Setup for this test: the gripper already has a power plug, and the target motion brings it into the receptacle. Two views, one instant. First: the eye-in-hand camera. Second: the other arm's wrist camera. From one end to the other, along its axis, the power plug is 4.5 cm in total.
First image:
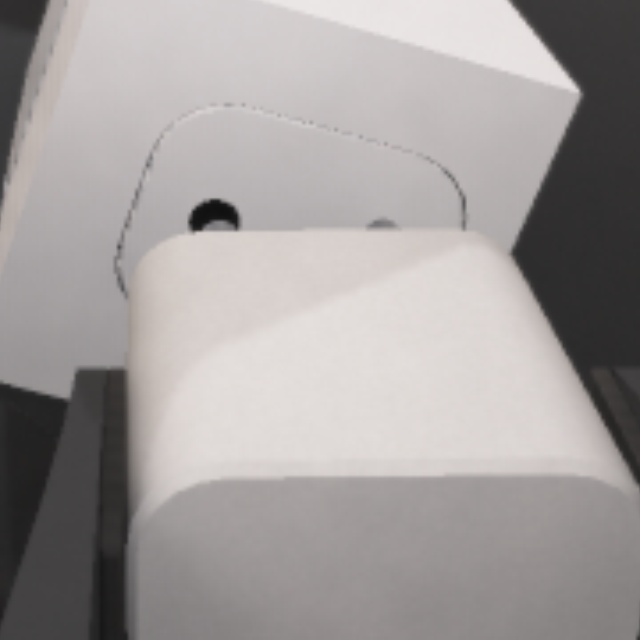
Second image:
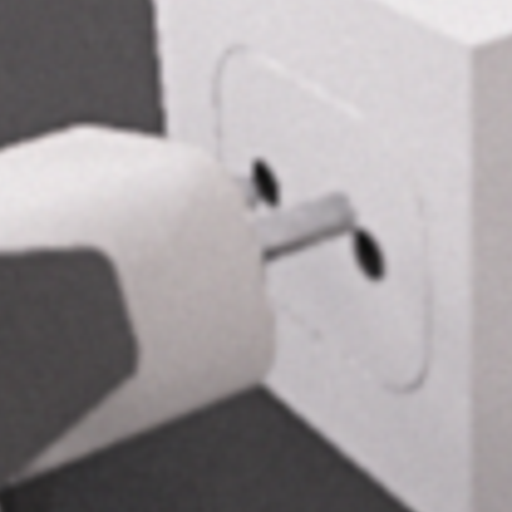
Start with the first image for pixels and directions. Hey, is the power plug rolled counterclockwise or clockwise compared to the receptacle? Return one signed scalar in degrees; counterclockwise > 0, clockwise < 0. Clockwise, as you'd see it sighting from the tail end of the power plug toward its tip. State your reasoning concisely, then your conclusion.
Across its tip, its midline runs from [200, 234] to [399, 232]
Matched to the receptacle, that would run from [205, 207] to [393, 259]
So it's rolled about 17° counterclockwise
So: 17
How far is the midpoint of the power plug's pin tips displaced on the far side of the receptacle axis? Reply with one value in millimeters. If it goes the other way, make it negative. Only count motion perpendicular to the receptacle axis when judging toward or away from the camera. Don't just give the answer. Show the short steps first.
The first image: tip at [299, 233], receptacle at [290, 242]
The second image: tip at [296, 200], receptacle at [315, 218]
Let g be the gap along the axis, d the offset away from the first image's camera, and s the offset to the right in the first image
s ≈ 1.3 mm
In the first image it looks -0.8 mm out along the axis: 0.6 g + 0.8 d - 0.01 s = -0.8
In the second image it looks 1.1 mm out along the axis: 0.88 g + 0.04 d - 0.46 s = 1.1
Solving: g = 2.0 mm, d = -2.5 mm
So: -2.5
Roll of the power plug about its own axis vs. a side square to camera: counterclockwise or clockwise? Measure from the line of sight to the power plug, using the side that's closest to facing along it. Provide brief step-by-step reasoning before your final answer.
Across its tip, its midline runs from [200, 234] to [399, 232]
Square to the camera, that would run from [203, 256] to [397, 210]
So it's rolled about 14° clockwise
So: clockwise
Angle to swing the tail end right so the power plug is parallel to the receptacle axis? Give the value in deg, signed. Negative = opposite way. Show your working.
Tip at [299, 233]
30 mm back along its center line: [351, 437]
If it were straight, that would be at [348, 444]
The difference has a component of 4.3 px right
At about 11.18 px/mm, that's 4.3 / 11.18 = 0.4 mm
Its tail end leans asin(0.4 / 30) = 1° that way, so its tip points left
So: -1
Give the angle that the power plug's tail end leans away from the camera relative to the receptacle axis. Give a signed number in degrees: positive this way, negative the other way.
-1
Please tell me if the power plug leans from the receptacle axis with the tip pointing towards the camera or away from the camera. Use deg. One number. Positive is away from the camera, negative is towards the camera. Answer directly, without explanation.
1
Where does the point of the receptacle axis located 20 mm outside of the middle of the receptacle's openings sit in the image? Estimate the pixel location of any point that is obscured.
[317, 369]
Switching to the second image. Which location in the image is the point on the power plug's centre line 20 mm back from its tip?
[126, 260]
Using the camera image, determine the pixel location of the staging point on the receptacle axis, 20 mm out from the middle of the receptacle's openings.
[148, 282]
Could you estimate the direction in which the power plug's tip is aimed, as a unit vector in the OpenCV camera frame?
[0.77, -0.28, 0.57]
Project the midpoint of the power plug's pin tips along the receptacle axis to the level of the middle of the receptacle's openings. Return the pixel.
[313, 194]
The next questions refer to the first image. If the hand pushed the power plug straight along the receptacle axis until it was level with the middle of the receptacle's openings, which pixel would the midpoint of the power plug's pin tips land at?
[297, 222]
